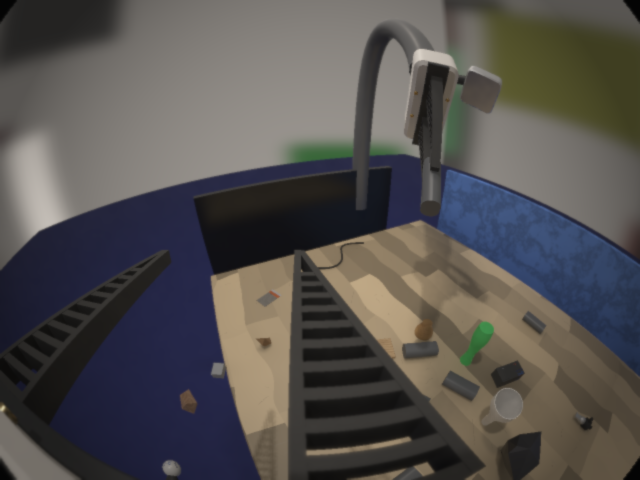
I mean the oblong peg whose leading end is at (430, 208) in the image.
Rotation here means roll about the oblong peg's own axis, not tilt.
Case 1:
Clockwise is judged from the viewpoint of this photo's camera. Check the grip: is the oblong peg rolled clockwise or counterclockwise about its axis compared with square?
counterclockwise
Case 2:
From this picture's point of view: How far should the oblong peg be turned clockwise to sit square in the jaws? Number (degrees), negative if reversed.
7
